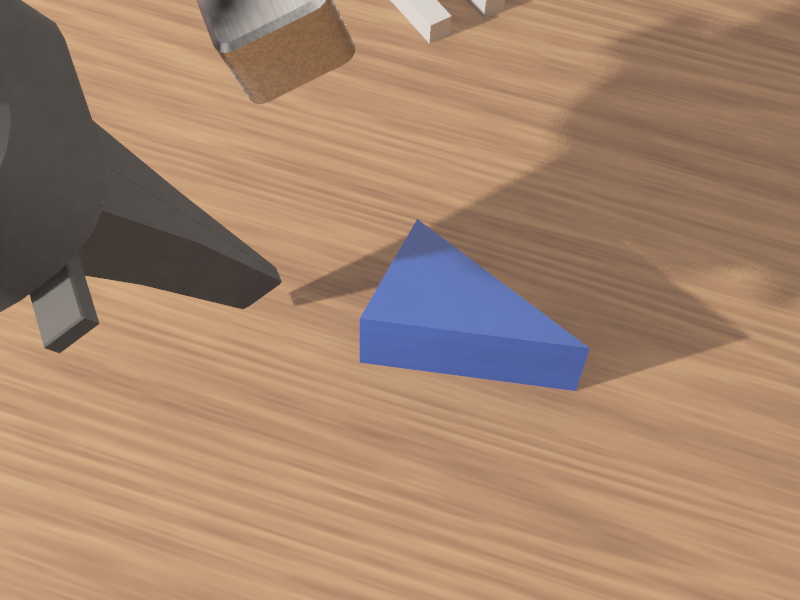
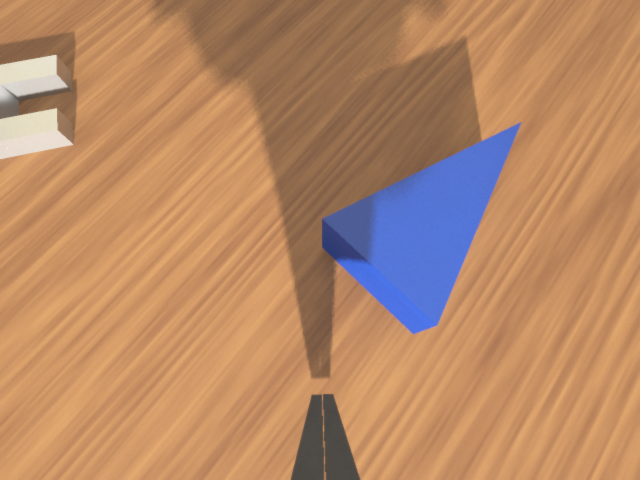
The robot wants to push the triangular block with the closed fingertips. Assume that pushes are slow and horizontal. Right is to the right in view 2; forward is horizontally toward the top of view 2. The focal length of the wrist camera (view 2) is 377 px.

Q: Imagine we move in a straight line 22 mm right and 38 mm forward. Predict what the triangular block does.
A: It slides along with almost no turn.

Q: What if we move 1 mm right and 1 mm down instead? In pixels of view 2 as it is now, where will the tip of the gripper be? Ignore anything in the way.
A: (327, 415)

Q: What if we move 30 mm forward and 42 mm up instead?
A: (323, 280)

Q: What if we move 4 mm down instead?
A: (323, 414)
